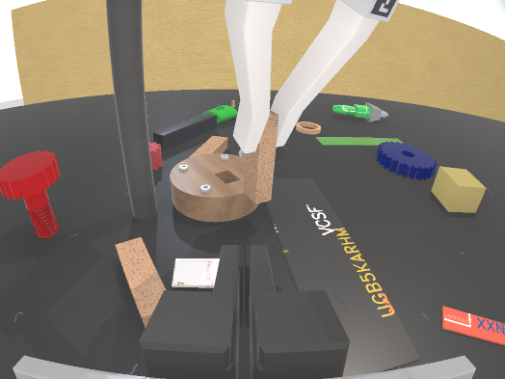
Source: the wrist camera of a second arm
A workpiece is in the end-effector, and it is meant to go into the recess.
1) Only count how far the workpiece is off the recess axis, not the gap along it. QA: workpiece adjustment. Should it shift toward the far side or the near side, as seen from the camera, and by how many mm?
Far side, 23.1 mm
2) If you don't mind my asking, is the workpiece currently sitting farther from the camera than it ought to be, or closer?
closer
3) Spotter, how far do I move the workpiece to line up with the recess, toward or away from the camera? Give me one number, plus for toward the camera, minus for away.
-23.1 mm
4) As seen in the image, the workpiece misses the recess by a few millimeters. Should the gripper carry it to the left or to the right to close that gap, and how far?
To the left, 18.5 mm
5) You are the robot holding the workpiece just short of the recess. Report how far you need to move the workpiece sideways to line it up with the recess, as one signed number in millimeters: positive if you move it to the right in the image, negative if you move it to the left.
-18.5 mm
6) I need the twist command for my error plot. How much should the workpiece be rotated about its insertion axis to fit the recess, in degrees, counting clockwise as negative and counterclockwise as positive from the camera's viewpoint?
7°
